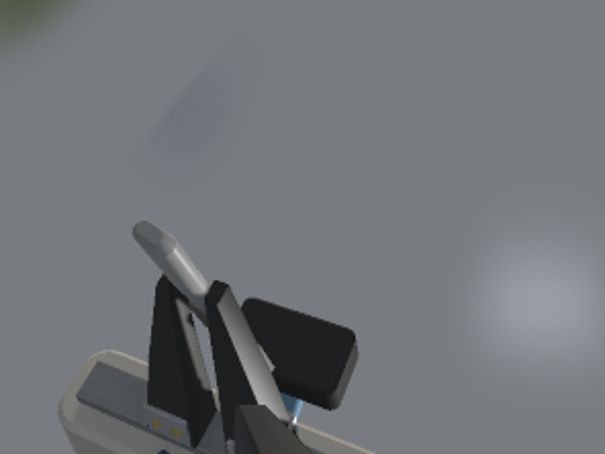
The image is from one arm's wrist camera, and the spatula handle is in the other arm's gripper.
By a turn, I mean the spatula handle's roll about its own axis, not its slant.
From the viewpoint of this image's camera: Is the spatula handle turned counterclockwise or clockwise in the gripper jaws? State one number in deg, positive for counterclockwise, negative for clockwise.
-15
